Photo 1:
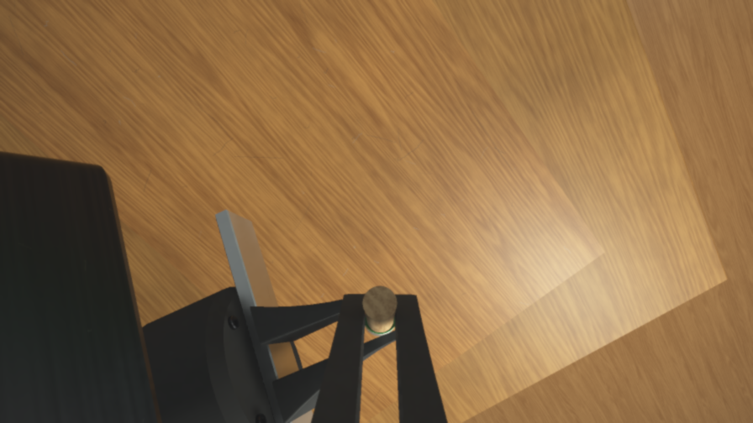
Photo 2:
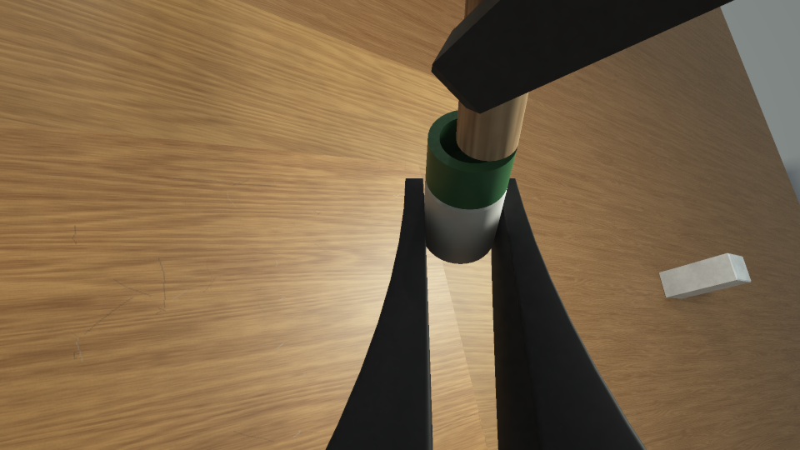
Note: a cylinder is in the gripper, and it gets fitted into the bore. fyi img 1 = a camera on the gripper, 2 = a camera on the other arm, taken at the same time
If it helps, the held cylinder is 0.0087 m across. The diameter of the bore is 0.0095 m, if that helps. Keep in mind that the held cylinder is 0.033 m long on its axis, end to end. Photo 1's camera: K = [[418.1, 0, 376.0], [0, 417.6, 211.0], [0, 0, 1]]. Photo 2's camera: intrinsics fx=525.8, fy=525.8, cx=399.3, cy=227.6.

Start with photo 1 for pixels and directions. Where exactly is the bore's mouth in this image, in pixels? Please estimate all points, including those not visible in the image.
(380, 312)
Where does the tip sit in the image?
(380, 318)
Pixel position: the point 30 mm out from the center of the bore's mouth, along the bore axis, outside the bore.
(382, 300)
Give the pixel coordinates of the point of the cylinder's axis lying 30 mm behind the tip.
(379, 304)
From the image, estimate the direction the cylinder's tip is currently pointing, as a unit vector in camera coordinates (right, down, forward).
[0.01, 0.36, 0.93]
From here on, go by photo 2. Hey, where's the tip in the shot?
(487, 138)
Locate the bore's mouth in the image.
(472, 139)
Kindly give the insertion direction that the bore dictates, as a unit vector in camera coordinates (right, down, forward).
[0.00, 0.59, 0.81]
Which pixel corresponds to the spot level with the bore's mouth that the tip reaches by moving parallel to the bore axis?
(486, 143)
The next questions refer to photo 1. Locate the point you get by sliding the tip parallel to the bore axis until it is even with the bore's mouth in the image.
(380, 319)
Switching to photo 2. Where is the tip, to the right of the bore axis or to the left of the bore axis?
Right
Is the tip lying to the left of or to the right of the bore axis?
Right
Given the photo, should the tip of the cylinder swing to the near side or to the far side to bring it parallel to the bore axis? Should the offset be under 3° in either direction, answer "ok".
ok
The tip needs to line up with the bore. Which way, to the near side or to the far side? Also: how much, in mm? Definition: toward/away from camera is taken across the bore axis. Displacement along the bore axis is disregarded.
Far side, 0.4 mm
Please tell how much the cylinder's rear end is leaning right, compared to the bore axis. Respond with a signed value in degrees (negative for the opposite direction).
-2
